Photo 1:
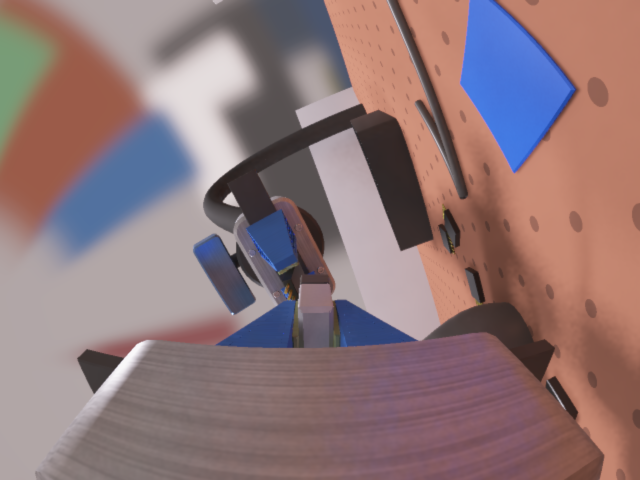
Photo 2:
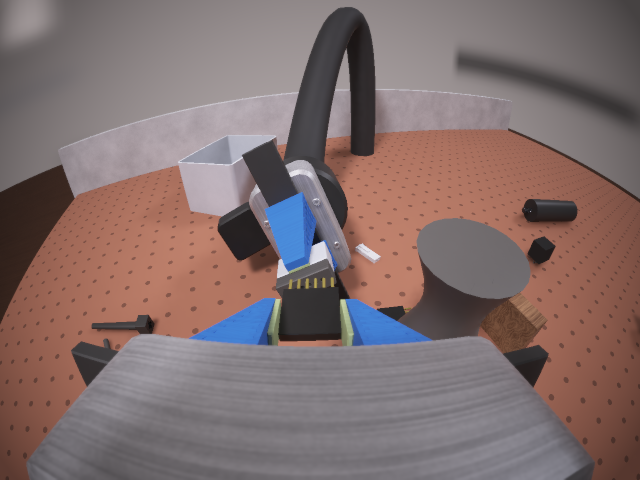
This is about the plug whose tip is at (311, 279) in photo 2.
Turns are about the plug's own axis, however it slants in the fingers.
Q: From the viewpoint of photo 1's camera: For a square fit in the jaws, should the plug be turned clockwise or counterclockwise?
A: counterclockwise
